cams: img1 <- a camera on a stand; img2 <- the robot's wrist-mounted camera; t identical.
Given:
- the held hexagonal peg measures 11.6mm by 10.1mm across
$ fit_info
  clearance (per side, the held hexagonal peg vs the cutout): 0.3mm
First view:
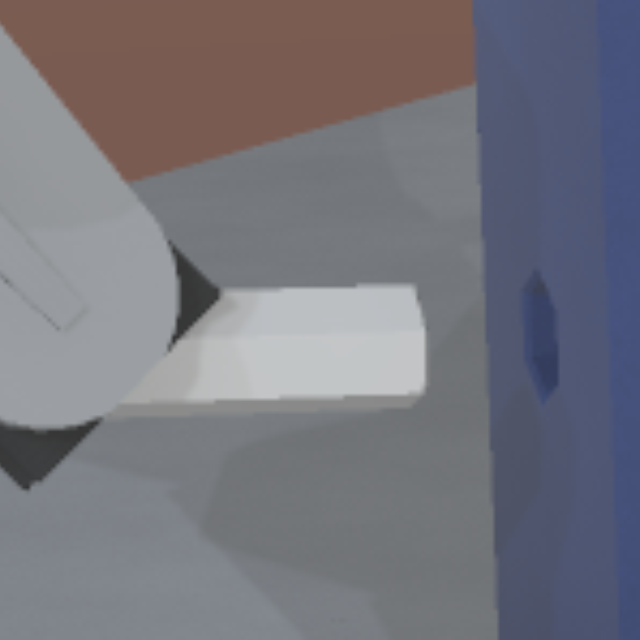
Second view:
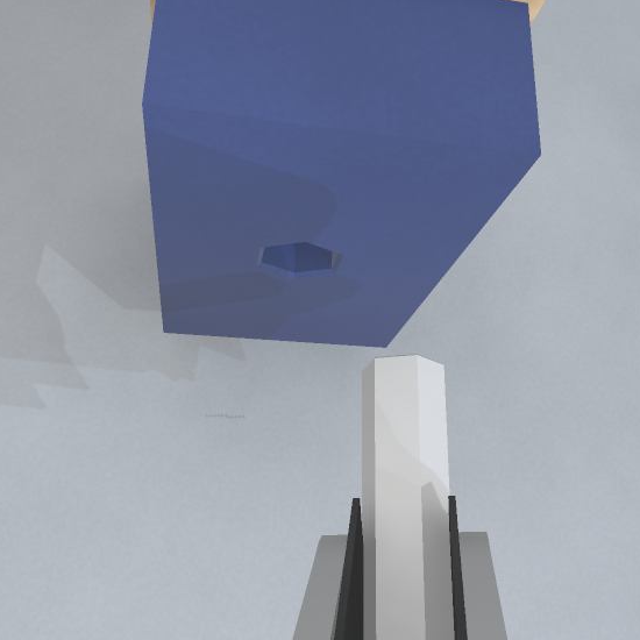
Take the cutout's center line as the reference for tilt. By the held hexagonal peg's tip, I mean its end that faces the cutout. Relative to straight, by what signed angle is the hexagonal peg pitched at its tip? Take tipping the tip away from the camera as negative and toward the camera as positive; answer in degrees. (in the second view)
-3°
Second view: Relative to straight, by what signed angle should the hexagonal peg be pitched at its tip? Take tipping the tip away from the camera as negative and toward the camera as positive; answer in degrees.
+3°
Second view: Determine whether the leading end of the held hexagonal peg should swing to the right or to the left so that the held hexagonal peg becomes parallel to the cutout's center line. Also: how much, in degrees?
0 deg
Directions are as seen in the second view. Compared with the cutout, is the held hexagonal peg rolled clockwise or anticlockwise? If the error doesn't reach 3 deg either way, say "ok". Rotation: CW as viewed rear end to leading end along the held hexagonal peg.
Clockwise
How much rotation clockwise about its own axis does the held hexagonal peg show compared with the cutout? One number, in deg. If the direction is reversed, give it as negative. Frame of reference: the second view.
5
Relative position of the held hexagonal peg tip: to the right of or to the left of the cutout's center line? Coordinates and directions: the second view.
Right
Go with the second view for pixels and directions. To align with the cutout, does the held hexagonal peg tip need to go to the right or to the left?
Left
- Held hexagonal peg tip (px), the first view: (414, 346)
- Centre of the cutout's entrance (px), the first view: (539, 336)
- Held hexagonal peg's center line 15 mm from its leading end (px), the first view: (252, 351)
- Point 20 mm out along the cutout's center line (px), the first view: (336, 352)
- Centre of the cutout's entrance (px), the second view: (299, 261)
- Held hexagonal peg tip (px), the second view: (402, 366)
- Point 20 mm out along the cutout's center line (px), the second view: (293, 394)
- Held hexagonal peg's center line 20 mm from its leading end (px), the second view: (405, 513)
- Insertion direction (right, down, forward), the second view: [0.00, -0.93, 0.36]
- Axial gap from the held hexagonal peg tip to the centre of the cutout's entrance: 15.9 mm
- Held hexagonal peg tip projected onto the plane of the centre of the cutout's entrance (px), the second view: (401, 262)
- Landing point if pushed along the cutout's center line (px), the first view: (583, 333)
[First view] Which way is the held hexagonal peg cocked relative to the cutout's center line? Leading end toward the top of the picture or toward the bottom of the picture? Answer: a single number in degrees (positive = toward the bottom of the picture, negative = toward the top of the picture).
3
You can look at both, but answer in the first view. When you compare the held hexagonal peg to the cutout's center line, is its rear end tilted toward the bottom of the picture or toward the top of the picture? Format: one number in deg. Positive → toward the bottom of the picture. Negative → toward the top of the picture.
-3
